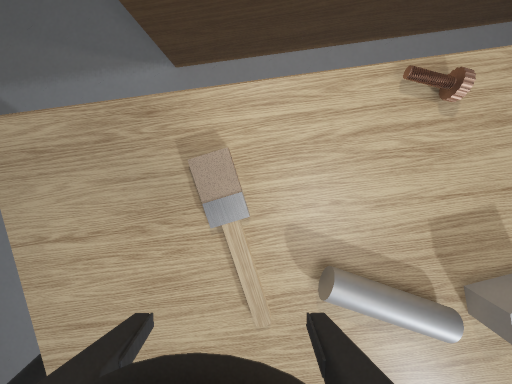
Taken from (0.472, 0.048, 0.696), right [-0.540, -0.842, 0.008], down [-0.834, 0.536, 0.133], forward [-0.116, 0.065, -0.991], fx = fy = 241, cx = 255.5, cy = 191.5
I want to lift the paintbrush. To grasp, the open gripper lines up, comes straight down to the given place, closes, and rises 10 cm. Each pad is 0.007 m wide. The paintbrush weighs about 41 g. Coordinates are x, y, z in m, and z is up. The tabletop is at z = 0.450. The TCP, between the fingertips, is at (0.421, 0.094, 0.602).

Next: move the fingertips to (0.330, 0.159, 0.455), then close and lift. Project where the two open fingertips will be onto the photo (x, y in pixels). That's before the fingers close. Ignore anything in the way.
(209, 325) and (269, 325)

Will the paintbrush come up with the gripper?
No
